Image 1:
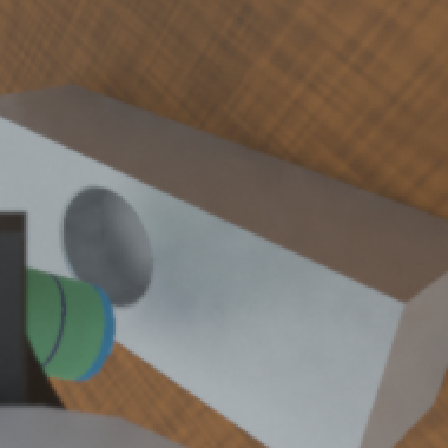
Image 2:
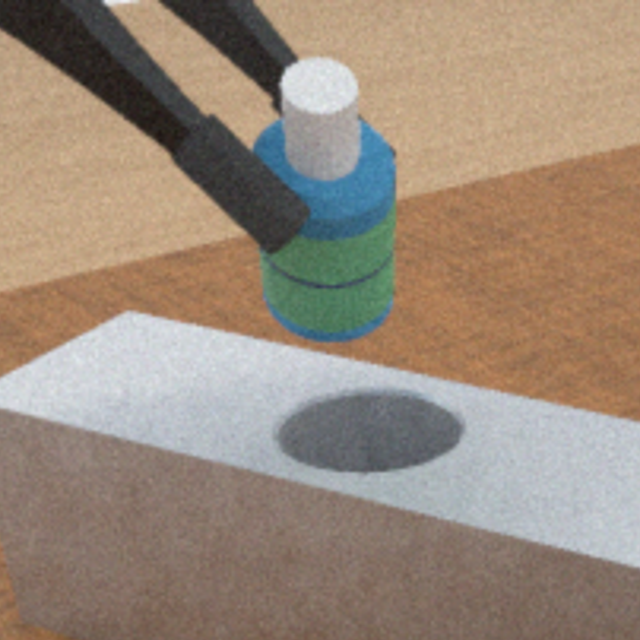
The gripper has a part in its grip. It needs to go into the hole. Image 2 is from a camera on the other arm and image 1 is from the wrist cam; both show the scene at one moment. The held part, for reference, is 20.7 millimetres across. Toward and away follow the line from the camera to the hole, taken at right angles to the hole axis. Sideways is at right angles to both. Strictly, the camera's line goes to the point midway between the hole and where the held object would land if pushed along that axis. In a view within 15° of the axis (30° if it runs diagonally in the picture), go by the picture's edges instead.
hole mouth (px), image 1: (102, 247)
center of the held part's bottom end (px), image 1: (90, 333)
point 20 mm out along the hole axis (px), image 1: (40, 271)
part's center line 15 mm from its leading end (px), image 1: (34, 320)
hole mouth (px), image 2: (369, 428)
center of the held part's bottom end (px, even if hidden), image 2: (329, 299)
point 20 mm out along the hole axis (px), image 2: (359, 307)
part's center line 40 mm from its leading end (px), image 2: (320, 102)
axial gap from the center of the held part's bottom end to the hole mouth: 15.3 mm
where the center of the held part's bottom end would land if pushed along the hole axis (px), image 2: (338, 388)
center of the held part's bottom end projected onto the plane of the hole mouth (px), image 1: (136, 310)
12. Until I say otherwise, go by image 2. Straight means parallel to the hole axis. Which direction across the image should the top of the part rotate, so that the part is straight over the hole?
Left
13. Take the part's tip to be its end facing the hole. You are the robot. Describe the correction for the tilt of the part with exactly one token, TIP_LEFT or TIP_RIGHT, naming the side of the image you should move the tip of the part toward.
TIP_RIGHT
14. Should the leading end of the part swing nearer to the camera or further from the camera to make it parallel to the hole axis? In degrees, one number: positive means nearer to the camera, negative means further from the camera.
29
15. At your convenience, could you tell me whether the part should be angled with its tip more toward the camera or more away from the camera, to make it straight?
Toward
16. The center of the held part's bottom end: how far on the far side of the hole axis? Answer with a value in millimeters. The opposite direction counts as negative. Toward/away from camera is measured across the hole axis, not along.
15.9
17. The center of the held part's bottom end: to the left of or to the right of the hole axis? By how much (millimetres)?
left, 4.6 mm
